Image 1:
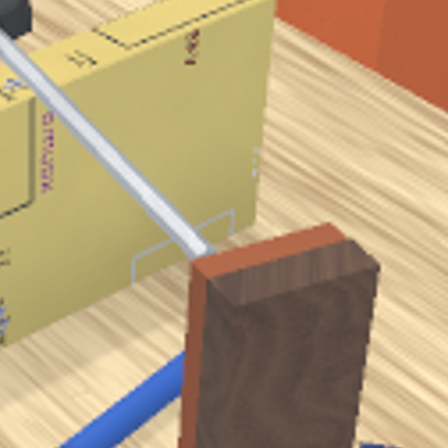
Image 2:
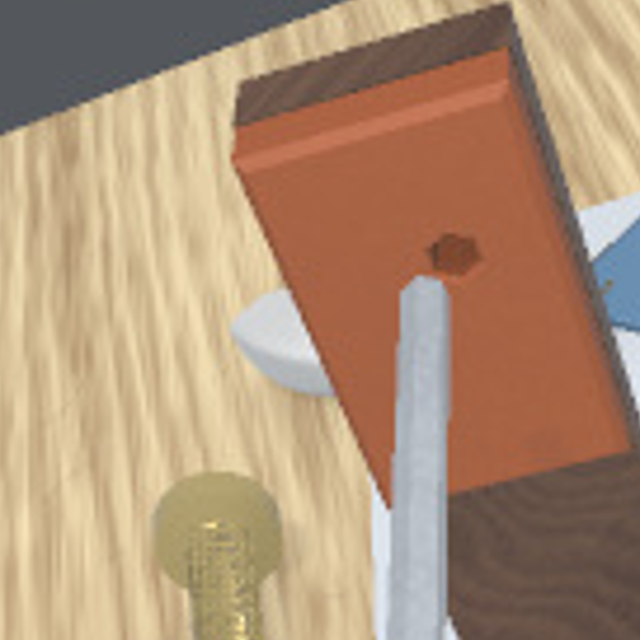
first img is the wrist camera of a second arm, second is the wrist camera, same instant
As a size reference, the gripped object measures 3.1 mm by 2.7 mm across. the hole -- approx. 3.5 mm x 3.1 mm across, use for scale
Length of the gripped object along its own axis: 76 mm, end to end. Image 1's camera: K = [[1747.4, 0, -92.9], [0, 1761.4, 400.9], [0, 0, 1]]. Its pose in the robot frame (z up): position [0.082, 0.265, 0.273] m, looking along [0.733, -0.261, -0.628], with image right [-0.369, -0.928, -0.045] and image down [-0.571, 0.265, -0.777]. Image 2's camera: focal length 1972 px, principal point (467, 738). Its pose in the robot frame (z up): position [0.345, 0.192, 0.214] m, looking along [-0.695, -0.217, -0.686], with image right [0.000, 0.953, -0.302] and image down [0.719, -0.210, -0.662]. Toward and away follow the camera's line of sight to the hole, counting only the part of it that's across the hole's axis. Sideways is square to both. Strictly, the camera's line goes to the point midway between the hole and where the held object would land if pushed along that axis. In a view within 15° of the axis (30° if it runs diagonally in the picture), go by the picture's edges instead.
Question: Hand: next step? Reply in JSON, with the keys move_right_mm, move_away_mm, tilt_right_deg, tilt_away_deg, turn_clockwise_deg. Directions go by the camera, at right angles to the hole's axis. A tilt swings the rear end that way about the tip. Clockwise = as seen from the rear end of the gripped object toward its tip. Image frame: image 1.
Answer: {"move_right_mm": -2.6, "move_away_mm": 1.9, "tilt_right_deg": 0, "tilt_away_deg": 0, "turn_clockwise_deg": -1}
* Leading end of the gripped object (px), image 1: (208, 259)
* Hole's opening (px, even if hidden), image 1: (234, 317)
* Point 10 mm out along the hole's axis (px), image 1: (194, 274)
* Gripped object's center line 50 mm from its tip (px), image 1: (38, 82)
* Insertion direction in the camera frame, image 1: [0.37, 0.57, -0.73]
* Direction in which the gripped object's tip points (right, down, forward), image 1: [0.37, 0.57, -0.73]
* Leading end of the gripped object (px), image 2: (425, 294)
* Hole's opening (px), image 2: (454, 258)
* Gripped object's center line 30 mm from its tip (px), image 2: (416, 612)
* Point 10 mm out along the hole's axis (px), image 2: (454, 344)
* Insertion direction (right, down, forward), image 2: [0.00, -0.72, 0.69]
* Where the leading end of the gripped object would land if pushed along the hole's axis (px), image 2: (427, 223)
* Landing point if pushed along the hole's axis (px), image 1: (242, 294)
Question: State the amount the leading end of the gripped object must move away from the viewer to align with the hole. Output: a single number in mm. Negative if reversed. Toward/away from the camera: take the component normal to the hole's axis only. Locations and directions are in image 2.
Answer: 3
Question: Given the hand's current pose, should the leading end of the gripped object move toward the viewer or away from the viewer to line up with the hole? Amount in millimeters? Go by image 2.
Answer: Away, 3 mm
